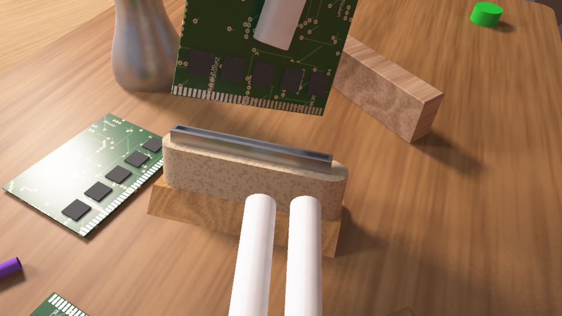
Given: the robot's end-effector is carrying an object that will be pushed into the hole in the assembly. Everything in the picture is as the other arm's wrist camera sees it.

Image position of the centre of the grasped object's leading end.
[253, 105]
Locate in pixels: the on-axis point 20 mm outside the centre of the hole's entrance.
[253, 102]
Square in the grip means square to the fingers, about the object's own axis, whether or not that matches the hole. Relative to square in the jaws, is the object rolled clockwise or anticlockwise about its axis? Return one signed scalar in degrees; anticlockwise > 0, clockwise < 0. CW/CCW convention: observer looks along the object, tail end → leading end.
0
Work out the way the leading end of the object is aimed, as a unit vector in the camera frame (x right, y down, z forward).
[-0.25, 0.90, 0.37]
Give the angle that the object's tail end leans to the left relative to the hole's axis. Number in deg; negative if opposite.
-9
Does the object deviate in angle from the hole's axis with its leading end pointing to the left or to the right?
left
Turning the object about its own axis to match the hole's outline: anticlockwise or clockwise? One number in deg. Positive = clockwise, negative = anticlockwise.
+34
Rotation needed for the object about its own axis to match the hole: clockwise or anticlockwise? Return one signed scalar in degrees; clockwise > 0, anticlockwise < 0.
+34
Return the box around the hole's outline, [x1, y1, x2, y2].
[175, 125, 329, 159]
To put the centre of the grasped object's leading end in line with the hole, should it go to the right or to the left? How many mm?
0.2 mm right
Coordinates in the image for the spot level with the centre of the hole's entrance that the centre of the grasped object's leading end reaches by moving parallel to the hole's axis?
[250, 141]
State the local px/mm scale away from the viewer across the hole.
1.0
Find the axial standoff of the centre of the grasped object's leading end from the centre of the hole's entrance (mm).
18.3
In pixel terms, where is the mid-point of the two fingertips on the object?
[265, 40]
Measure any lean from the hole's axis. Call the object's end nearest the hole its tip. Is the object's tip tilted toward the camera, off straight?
Yes.
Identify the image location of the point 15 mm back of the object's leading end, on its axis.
[260, 73]
